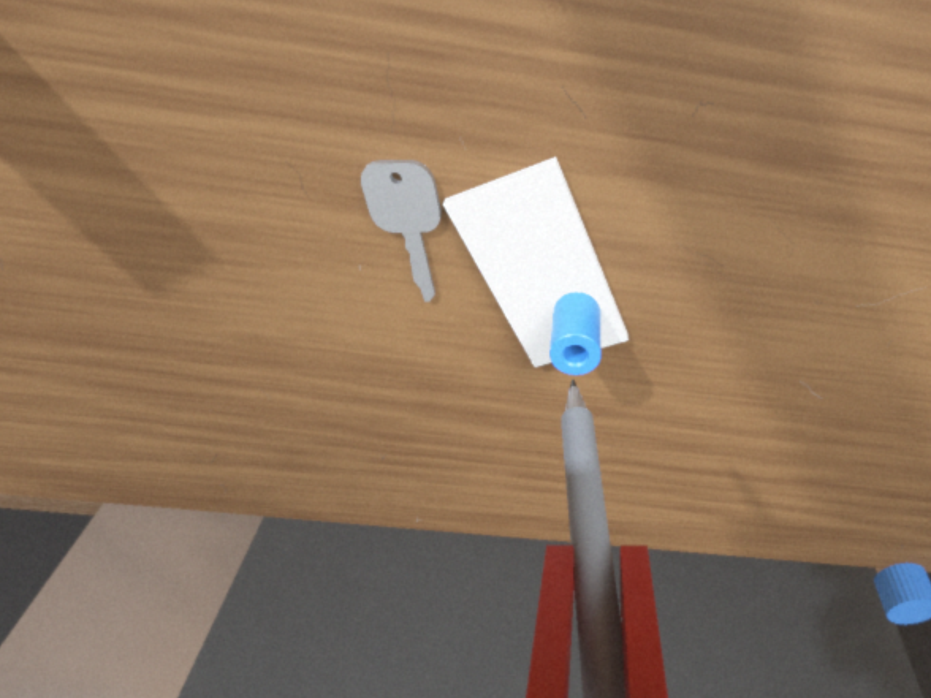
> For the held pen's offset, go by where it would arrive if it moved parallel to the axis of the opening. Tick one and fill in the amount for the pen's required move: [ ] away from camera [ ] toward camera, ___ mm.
Away from camera, 39.4 mm
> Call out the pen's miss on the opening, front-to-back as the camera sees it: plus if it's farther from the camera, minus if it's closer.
-39.4 mm
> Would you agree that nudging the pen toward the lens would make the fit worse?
Yes
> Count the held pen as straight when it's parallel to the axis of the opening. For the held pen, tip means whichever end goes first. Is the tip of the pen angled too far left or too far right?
Too far left
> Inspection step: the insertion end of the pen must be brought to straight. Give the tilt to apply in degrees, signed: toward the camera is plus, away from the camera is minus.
3°
